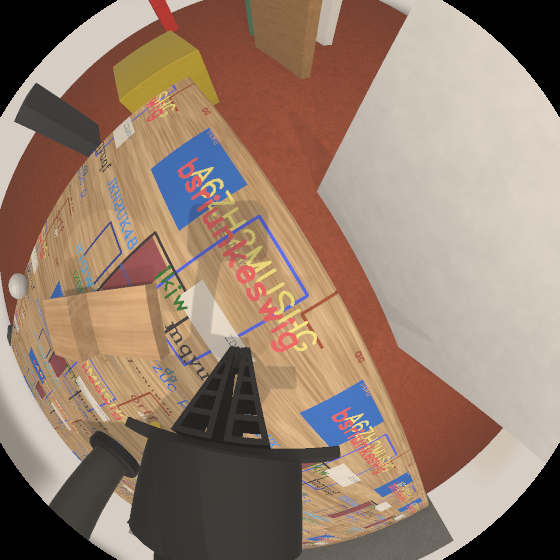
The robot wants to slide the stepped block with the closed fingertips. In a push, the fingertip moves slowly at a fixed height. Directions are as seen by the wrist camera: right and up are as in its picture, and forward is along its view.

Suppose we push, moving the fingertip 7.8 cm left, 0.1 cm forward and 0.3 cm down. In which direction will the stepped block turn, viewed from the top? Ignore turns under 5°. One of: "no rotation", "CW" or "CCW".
no rotation
